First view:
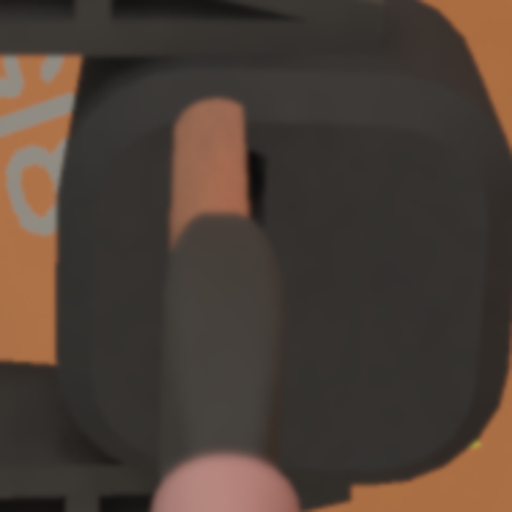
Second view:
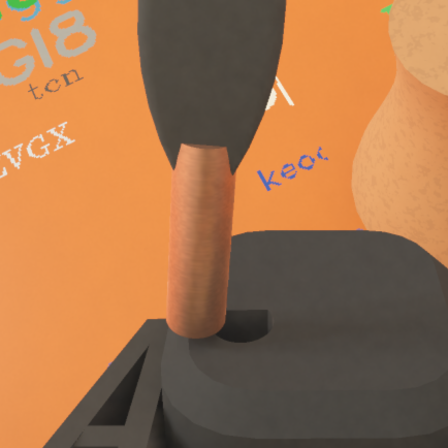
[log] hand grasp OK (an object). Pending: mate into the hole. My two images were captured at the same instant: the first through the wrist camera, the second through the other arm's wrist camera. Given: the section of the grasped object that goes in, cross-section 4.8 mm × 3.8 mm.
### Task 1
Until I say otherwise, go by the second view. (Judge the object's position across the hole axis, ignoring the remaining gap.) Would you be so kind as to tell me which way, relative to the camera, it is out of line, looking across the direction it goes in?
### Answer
Toward the camera
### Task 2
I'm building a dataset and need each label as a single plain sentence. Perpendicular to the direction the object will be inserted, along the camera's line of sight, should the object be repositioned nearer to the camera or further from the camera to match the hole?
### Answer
It should be repositioned further from the camera.
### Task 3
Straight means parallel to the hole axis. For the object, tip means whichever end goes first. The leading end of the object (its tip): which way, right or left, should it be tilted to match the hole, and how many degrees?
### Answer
Right, 5°
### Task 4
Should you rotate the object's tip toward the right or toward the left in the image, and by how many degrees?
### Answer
Toward the right, 5°
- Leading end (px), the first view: x=216, y=136
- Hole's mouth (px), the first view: x=236, y=191
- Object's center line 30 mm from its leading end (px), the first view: x=222, y=421
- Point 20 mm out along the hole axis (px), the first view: x=242, y=337
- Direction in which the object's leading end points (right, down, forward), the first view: [0.01, -0.41, 0.91]
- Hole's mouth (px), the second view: x=242, y=321
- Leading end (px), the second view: x=195, y=320
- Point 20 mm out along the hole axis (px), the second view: x=235, y=102
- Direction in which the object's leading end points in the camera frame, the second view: [-0.09, 0.92, 0.39]
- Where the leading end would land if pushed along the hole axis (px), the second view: x=196, y=331
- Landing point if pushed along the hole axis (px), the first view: x=216, y=129
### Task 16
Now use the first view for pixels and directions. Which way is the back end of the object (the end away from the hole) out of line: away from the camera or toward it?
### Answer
Away from the camera
